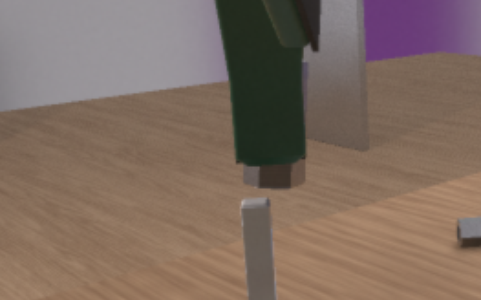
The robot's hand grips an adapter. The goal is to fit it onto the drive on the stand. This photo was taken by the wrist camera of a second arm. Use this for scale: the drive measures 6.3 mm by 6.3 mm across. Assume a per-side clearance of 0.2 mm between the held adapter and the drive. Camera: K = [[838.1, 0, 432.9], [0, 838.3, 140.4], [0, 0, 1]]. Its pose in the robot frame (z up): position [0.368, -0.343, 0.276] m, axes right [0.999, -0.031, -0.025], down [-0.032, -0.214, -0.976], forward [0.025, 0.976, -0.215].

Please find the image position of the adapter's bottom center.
[274, 184]
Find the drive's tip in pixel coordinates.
[255, 201]
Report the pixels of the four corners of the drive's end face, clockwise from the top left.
[243, 198], [267, 197], [266, 203], [242, 205]
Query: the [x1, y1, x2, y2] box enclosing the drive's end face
[242, 197, 267, 205]
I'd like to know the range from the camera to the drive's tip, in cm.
19.4 cm
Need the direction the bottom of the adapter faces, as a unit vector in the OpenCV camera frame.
[-0.05, 0.99, 0.12]
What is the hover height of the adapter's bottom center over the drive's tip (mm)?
4 mm
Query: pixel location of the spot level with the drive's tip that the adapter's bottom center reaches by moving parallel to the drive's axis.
[275, 199]
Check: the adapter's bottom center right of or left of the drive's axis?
Right
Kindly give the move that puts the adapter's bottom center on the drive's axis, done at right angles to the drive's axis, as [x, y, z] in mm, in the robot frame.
[-4.4, -0.7, 0.0]
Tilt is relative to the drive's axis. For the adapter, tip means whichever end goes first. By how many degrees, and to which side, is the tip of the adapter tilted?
5° to the left
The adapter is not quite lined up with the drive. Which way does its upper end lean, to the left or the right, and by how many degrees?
To the right, 5°
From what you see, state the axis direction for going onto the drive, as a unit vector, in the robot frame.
[0.00, 0.00, -1.00]
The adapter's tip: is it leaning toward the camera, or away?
toward
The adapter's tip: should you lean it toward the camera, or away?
away
